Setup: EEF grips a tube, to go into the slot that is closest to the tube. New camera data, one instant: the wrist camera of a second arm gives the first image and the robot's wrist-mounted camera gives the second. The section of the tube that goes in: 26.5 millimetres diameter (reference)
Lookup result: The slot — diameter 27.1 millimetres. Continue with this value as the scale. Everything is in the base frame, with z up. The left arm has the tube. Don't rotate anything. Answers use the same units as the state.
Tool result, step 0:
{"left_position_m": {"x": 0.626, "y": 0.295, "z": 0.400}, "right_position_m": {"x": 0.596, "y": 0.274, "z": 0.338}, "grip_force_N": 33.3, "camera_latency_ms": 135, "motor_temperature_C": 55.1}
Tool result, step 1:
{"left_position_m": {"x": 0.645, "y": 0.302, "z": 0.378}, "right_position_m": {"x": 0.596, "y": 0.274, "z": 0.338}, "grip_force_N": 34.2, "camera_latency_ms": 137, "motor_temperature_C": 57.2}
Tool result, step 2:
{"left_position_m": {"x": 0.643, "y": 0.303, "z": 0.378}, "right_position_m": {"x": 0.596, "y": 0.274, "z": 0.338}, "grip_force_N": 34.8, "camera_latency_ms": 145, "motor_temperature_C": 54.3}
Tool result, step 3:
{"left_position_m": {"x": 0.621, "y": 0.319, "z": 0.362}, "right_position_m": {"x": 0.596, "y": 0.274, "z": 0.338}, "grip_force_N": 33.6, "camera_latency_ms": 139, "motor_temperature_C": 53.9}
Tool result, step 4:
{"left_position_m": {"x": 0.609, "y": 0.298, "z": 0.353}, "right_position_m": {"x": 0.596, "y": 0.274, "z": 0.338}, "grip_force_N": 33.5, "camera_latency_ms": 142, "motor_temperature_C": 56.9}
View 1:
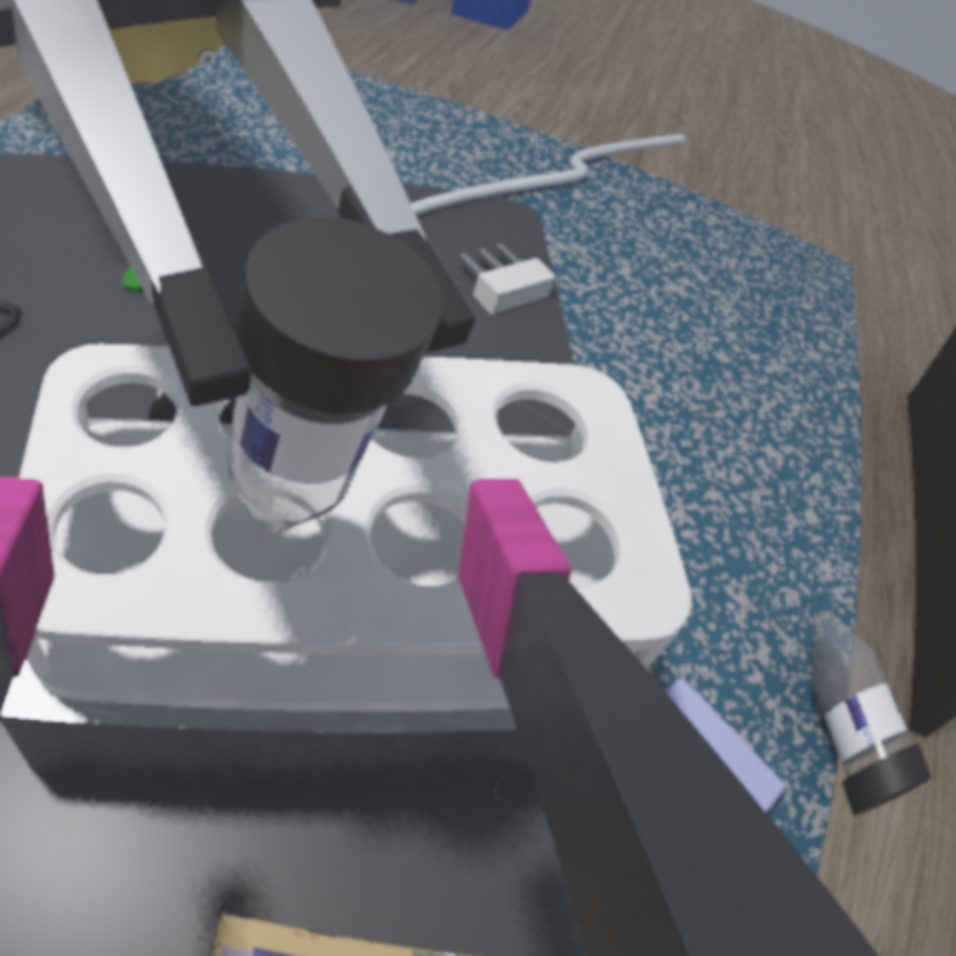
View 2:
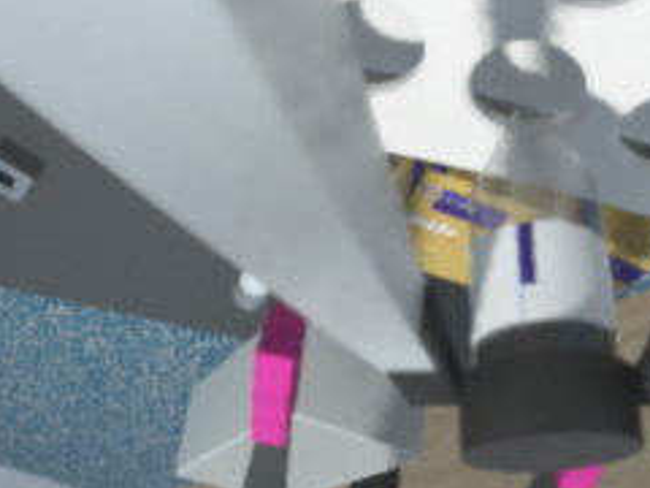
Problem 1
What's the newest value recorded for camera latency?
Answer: 142 ms
